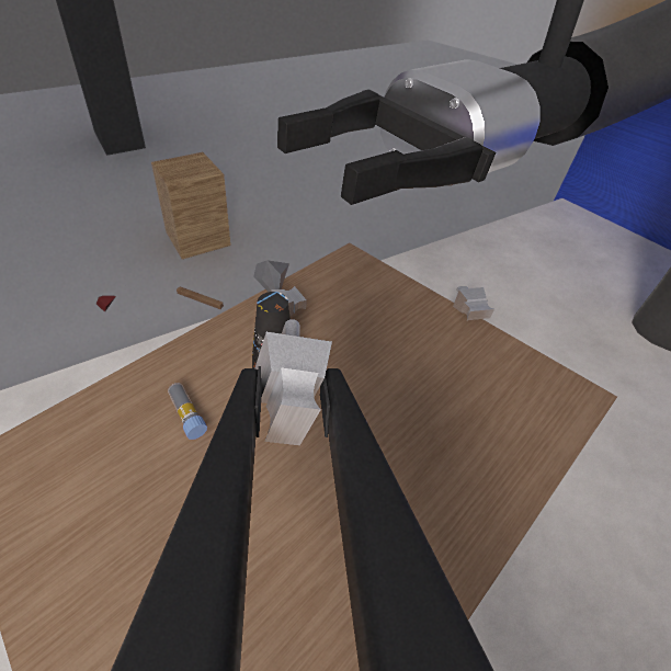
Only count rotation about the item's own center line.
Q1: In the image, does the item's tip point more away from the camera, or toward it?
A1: Away

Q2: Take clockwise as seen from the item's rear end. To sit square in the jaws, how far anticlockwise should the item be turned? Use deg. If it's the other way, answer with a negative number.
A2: 13
